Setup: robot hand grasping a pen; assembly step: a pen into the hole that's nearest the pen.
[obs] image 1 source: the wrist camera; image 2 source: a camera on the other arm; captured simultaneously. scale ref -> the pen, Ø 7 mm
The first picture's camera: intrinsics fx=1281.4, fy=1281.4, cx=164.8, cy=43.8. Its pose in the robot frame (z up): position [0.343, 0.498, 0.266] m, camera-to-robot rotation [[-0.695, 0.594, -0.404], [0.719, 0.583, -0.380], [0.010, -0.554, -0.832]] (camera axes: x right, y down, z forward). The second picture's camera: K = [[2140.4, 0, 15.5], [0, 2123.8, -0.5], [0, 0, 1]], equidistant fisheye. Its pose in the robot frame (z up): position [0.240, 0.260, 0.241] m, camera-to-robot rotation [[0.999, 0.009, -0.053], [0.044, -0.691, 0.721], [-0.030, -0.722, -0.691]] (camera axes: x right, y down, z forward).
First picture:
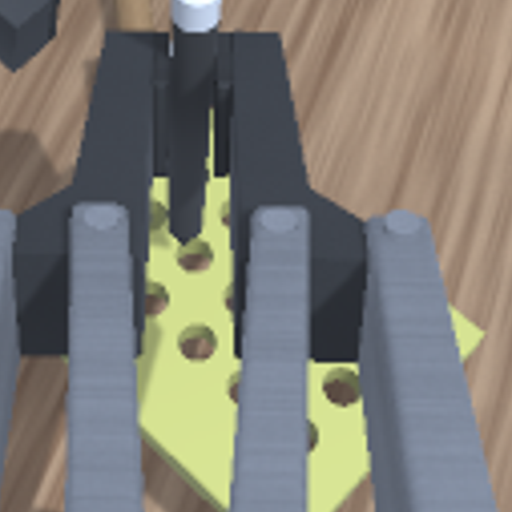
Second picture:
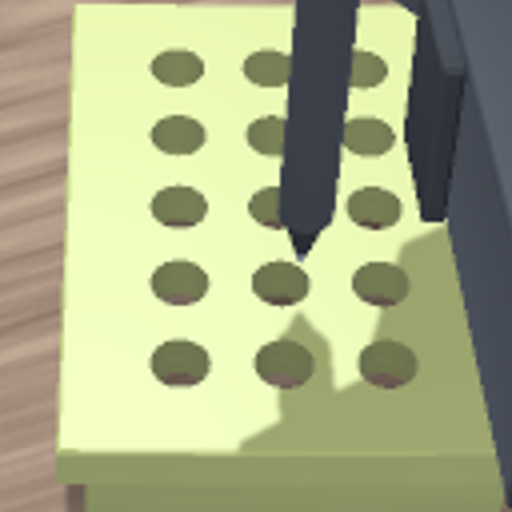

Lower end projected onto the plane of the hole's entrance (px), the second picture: (297, 291)

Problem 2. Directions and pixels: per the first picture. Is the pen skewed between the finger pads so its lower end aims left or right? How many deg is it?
1 degree left
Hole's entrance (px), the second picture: (280, 283)
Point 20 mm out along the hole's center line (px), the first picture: (197, 210)
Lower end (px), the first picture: (183, 245)
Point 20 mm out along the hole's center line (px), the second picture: (291, 180)
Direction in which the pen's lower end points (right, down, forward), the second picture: [0.03, 0.72, 0.69]
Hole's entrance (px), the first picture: (194, 255)
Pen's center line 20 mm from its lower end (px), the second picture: (311, 153)

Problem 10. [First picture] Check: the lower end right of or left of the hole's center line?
Left

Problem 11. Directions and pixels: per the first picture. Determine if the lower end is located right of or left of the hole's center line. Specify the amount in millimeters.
2 mm left
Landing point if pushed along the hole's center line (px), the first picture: (183, 258)
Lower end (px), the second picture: (300, 261)
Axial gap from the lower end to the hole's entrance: 6 mm

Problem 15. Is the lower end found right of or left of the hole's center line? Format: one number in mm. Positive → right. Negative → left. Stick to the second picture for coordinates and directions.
2
